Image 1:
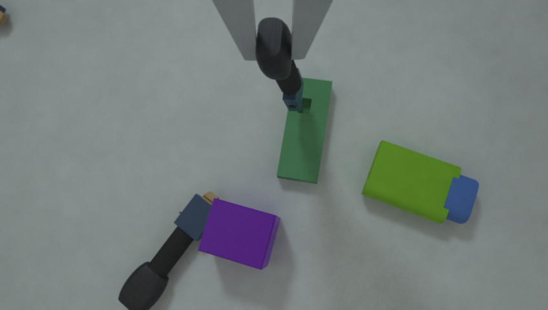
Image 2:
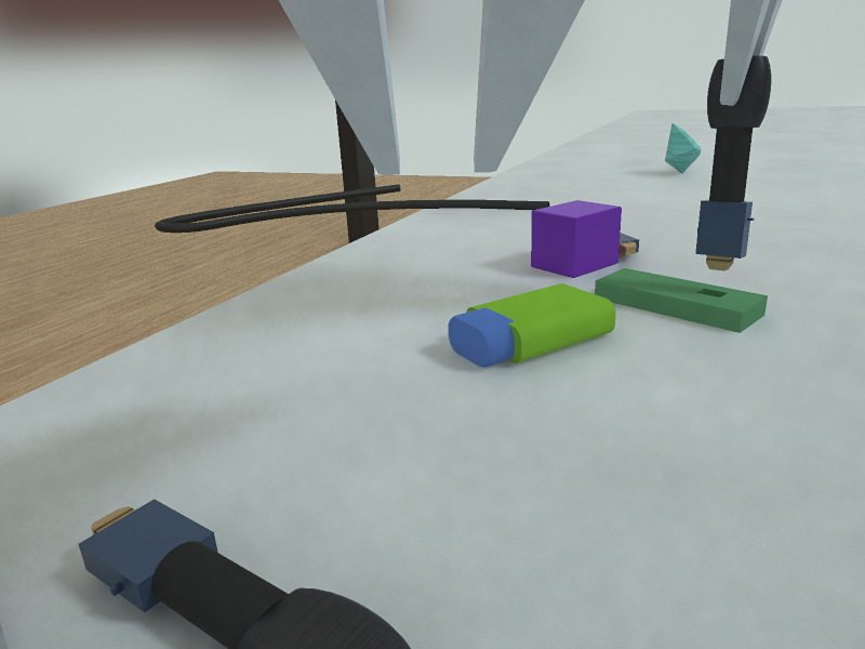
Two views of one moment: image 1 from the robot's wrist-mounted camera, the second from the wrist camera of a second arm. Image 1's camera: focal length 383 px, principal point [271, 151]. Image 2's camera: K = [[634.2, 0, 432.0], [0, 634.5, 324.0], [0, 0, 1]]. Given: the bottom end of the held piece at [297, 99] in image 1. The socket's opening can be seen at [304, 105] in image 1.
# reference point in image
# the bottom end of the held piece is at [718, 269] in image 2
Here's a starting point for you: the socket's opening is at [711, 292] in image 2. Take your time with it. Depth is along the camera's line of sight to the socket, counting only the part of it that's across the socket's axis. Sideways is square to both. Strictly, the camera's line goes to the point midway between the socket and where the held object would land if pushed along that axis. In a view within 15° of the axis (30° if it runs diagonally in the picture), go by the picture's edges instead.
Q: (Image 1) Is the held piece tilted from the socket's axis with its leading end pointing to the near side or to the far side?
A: Far side
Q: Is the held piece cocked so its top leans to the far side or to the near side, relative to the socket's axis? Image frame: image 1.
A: Near side
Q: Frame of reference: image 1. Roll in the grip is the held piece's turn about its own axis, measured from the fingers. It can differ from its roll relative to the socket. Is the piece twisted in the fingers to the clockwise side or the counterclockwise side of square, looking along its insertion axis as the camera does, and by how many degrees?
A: the clockwise side, 7 degrees
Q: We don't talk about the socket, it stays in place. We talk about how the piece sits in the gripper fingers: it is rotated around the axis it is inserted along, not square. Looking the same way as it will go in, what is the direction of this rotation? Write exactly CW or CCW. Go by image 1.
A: CW
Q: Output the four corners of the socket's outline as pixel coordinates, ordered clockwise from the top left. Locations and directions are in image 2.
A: [695, 292], [703, 288], [727, 293], [720, 297]
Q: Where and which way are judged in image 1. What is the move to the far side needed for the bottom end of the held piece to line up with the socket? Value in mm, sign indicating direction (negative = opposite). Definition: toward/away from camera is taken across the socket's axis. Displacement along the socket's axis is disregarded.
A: -1.0
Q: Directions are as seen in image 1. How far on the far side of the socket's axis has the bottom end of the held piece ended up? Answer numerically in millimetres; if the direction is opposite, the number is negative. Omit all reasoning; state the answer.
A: 1.0
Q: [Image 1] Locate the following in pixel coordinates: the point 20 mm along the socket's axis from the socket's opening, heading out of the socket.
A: [304, 93]
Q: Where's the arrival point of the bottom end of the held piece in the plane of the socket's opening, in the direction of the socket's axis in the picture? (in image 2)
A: [716, 290]
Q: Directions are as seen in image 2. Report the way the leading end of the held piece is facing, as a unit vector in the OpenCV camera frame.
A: [0.01, 0.96, 0.27]
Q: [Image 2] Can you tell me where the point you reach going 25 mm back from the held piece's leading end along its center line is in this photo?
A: [726, 205]
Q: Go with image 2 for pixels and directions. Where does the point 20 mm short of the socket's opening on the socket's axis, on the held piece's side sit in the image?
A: [717, 243]
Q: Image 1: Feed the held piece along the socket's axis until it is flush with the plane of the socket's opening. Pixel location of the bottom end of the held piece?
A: [298, 104]
